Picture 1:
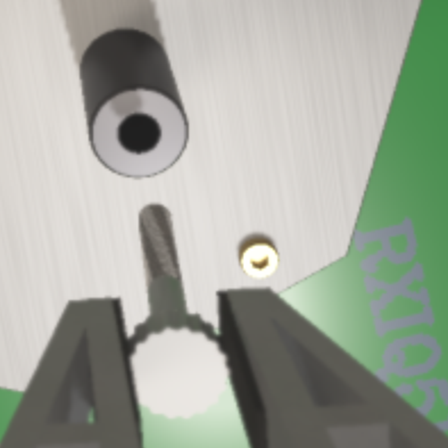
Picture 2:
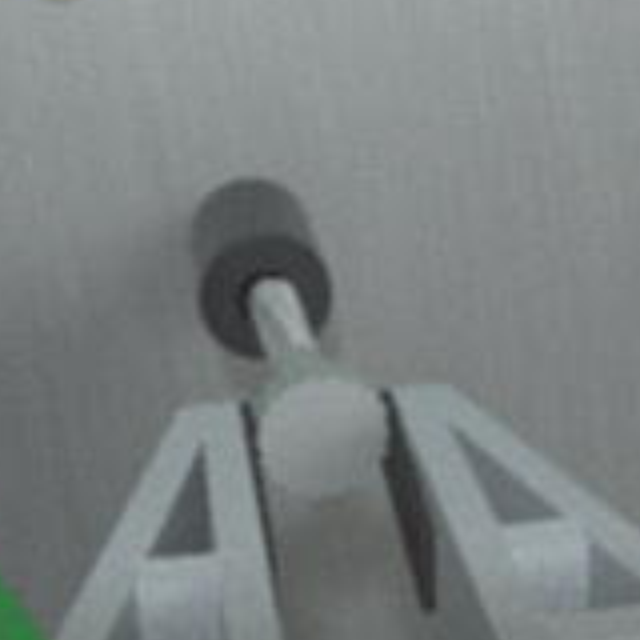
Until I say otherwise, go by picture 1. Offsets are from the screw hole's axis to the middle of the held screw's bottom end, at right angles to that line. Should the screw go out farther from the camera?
No

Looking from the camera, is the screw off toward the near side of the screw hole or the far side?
Far side

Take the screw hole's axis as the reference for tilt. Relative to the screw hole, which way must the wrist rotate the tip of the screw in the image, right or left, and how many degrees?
Left, 2 degrees

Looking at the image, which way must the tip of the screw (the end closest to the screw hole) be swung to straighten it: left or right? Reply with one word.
left
